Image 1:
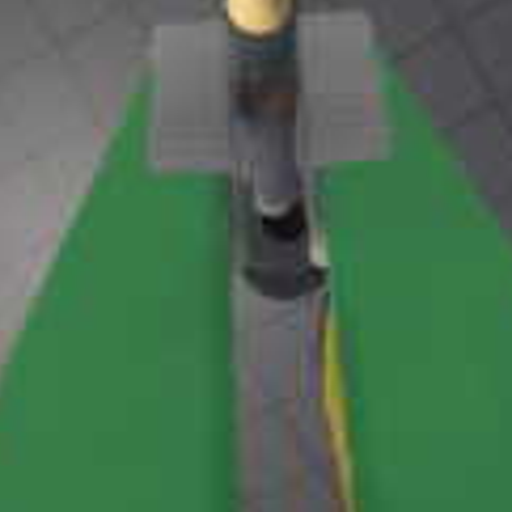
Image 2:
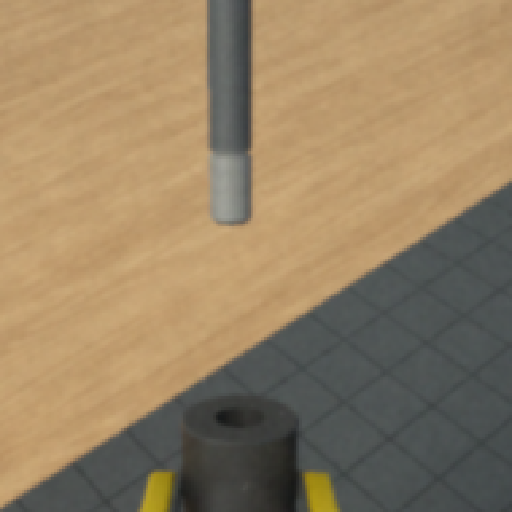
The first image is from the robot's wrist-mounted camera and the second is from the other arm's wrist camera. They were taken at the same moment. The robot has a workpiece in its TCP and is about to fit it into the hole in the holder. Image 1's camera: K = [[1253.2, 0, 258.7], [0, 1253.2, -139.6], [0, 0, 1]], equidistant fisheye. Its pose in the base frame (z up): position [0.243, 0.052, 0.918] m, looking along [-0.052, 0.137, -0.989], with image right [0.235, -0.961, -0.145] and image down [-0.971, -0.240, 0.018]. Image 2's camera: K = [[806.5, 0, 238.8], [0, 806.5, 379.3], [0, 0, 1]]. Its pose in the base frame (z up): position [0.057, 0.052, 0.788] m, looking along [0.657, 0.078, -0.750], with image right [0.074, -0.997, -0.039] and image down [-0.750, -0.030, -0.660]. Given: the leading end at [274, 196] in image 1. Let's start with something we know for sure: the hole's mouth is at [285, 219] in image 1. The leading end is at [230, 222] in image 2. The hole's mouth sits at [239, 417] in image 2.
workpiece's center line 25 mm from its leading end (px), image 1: [272, 171]
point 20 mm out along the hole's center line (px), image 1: [284, 204]
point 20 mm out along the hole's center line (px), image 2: [239, 320]
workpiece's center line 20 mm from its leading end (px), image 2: [230, 104]
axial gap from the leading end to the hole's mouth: 38.9 mm
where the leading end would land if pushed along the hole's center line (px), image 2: [231, 421]
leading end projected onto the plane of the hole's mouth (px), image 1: [276, 227]
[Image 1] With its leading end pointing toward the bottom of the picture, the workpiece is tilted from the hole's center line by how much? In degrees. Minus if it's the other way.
0
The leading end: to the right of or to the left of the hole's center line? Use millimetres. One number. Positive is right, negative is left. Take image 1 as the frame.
-1.9
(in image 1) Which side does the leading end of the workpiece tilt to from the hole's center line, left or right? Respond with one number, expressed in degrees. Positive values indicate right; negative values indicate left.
0
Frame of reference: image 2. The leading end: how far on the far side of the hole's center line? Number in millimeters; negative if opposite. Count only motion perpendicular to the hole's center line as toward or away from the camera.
-2.0
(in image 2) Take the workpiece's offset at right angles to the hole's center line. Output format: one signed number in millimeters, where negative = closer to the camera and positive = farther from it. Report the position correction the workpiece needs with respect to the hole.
2.0
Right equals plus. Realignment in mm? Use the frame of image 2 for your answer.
1.5 mm
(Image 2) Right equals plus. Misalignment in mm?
-1.5 mm
